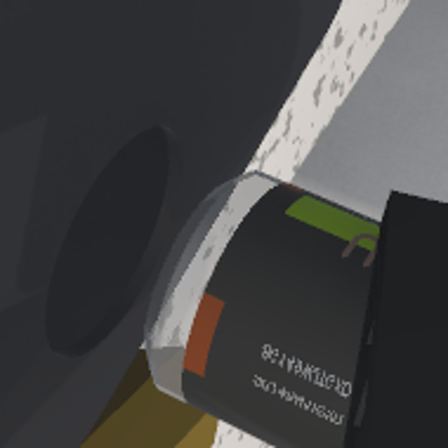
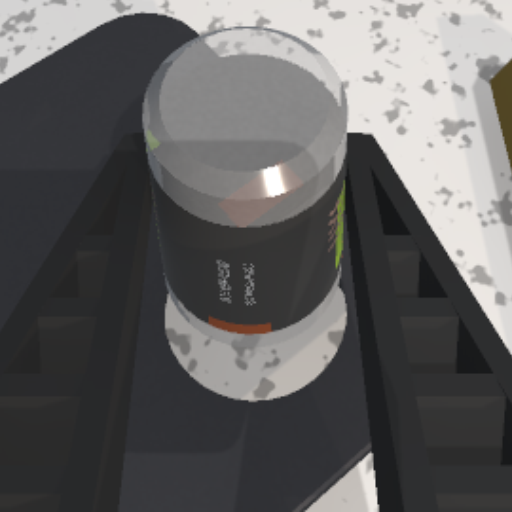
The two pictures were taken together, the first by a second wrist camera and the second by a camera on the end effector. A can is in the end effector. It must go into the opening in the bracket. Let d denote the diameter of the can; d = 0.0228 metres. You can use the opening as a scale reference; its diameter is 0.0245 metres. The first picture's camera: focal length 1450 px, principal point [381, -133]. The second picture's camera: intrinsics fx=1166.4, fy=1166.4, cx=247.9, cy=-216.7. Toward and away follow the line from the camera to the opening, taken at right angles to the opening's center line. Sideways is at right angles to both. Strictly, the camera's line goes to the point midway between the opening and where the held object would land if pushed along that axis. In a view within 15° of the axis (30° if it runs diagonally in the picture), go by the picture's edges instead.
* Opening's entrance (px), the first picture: [118, 240]
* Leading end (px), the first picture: [196, 271]
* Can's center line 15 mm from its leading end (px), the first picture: [330, 332]
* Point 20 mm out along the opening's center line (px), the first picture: [293, 319]
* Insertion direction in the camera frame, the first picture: [-0.90, -0.30, 0.32]
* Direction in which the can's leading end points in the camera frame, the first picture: [-0.90, -0.30, 0.32]
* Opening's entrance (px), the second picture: [255, 305]
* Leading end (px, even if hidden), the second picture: [252, 266]
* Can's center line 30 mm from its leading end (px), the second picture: [246, 128]
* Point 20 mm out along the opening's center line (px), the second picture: [249, 224]
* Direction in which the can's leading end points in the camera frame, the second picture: [0.03, 0.78, 0.63]
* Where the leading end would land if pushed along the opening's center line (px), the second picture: [255, 300]
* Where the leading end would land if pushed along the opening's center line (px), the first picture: [122, 238]
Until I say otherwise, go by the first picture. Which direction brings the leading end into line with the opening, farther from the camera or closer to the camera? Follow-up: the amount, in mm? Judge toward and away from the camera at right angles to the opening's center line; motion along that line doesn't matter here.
Closer, 1 mm
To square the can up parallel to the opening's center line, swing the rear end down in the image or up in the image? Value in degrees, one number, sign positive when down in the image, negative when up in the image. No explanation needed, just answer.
0
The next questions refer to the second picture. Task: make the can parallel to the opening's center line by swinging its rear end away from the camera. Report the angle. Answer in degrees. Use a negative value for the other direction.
0
